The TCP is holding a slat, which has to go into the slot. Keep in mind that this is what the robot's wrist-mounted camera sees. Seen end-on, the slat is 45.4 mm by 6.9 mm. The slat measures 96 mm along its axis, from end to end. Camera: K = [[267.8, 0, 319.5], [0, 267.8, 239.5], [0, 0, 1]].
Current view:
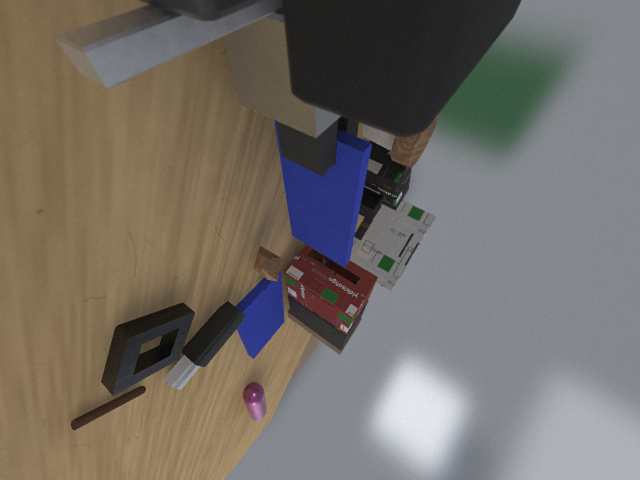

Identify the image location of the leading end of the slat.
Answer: (320, 247)
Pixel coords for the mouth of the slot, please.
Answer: (333, 265)
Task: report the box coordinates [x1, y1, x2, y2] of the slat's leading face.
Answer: [292, 229, 349, 267]
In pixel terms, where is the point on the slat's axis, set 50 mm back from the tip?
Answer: (320, 200)
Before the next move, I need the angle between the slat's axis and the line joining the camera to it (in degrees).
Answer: 31.6°
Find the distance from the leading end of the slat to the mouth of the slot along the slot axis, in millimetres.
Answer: 24.5 mm
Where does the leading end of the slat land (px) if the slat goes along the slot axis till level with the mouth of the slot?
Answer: (319, 264)
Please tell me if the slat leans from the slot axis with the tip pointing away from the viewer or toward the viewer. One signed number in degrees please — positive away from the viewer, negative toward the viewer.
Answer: 1.4
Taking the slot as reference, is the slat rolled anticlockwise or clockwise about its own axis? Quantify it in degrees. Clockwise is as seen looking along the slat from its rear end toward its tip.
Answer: 0.0°
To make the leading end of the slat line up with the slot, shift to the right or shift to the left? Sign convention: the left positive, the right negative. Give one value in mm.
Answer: -10.7
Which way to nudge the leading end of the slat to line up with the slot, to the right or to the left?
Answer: right
